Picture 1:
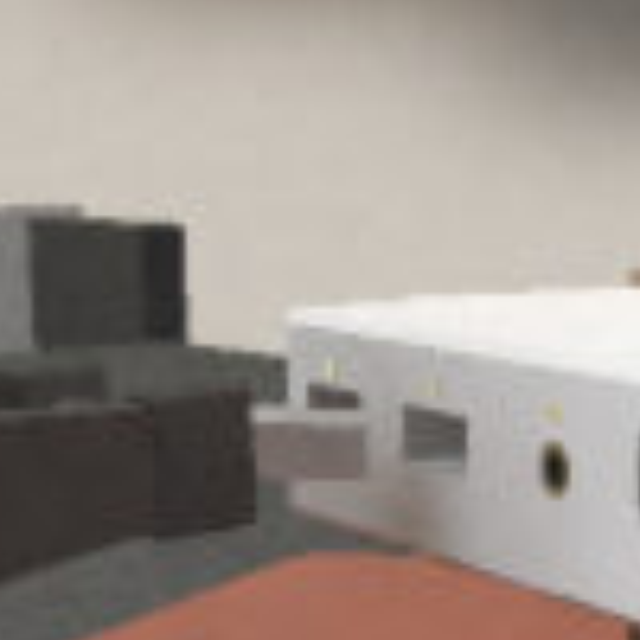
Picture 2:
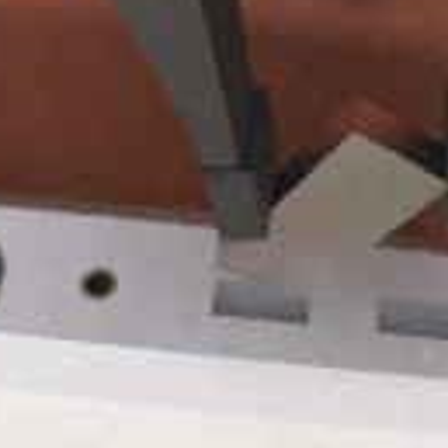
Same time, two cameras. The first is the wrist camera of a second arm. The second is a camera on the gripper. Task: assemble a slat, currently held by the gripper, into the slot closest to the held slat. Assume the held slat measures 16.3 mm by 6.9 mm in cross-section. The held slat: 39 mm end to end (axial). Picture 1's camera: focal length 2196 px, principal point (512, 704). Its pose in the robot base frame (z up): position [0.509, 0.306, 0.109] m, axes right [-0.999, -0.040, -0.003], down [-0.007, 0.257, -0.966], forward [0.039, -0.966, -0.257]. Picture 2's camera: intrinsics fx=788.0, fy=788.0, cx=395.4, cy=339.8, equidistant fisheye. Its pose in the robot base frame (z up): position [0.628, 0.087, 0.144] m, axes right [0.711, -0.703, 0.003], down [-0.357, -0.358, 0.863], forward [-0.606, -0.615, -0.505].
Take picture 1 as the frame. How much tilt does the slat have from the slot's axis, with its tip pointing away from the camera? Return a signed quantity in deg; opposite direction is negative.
-25
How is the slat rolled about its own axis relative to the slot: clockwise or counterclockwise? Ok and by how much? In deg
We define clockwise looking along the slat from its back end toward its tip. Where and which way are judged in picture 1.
0°
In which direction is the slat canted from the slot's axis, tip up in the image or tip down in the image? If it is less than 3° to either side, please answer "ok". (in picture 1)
down
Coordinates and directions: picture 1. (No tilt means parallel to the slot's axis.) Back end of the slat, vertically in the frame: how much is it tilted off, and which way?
6°, up
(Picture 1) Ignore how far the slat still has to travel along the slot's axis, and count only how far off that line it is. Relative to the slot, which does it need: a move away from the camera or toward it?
away
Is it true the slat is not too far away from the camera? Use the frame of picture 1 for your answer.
Yes
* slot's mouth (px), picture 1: (434, 440)
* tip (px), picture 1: (365, 444)
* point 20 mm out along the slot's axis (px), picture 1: (294, 452)
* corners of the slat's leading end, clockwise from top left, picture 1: (364, 409), (368, 425), (367, 481), (363, 462)
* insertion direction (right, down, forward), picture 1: [0.86, -0.14, 0.50]
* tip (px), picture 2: (259, 267)
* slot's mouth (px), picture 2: (261, 301)
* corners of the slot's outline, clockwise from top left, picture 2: (216, 277), (311, 288), (308, 325), (210, 314)
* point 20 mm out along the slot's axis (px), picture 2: (270, 232)
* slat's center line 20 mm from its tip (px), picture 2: (325, 209)
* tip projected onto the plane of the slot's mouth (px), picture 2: (255, 302)
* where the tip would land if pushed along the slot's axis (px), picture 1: (438, 438)
